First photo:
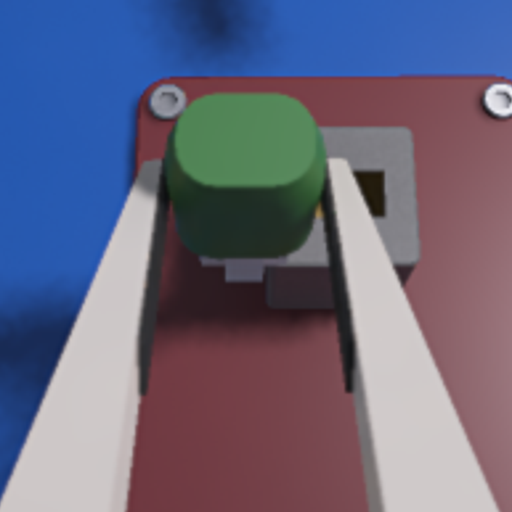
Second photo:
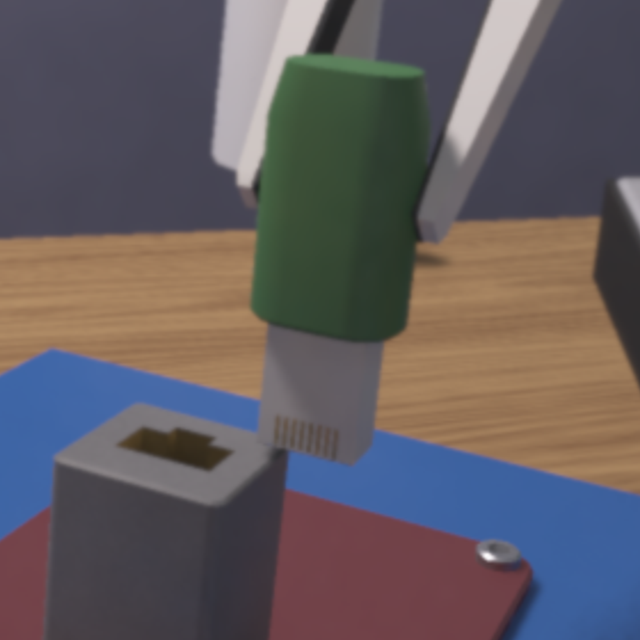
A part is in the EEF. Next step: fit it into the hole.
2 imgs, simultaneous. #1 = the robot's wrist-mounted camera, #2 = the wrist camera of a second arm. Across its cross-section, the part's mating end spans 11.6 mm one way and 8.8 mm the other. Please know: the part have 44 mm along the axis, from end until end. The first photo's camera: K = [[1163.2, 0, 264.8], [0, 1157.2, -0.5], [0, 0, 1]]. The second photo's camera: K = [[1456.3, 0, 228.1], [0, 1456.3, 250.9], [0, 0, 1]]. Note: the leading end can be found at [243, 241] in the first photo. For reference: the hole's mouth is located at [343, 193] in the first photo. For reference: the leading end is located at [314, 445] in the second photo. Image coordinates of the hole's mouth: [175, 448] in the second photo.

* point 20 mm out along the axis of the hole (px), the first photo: [354, 149]
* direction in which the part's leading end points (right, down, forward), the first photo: [-0.02, 0.43, 0.90]
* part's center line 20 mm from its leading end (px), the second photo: [332, 277]
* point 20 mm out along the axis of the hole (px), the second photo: [189, 279]
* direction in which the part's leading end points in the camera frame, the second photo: [-0.08, 0.96, 0.27]
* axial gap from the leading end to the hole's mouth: 1.5 mm
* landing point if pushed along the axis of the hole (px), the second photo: [313, 457]
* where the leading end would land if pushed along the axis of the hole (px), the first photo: [243, 244]
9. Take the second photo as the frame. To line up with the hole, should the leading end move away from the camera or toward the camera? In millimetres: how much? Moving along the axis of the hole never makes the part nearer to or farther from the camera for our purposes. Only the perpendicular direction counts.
1.5 mm toward
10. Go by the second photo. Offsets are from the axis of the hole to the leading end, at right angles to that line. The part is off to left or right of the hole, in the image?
Right
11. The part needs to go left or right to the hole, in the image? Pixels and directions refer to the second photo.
Left
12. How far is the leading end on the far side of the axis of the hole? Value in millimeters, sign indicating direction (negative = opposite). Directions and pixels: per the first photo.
-9.2
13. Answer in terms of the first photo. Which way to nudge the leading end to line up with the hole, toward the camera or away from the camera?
away
